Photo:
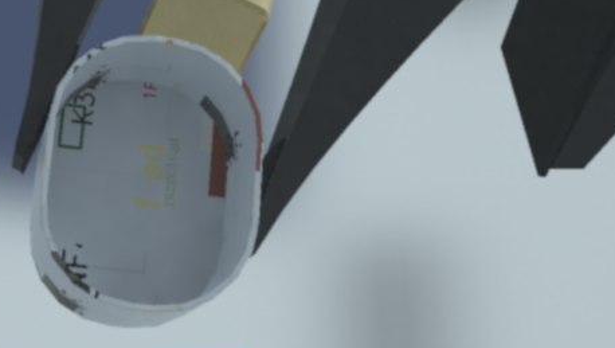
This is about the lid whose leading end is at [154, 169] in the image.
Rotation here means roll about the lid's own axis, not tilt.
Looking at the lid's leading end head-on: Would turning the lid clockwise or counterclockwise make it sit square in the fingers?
clockwise
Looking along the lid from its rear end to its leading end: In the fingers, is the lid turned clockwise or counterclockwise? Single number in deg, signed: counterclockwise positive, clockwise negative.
-18
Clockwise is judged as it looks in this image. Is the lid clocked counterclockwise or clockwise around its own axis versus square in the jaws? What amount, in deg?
18° counterclockwise
